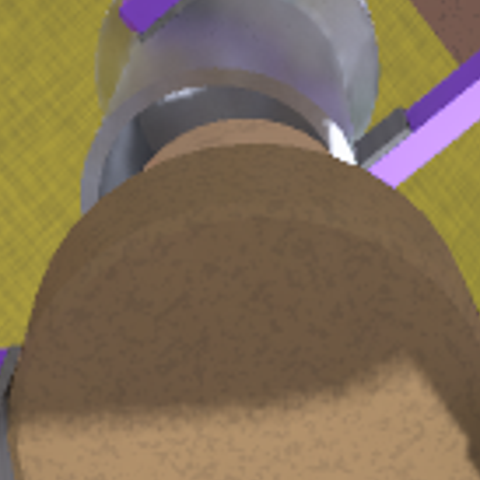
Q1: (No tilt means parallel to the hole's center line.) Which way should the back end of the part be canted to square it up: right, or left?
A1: It should be canted left.

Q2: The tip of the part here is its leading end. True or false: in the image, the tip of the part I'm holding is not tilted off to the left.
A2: False

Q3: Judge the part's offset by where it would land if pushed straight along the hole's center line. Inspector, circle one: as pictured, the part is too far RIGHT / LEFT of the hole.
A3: Right

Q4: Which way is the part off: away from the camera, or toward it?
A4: toward

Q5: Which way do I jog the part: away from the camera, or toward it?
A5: away

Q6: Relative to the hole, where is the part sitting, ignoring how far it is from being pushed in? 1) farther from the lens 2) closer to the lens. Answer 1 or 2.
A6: 2
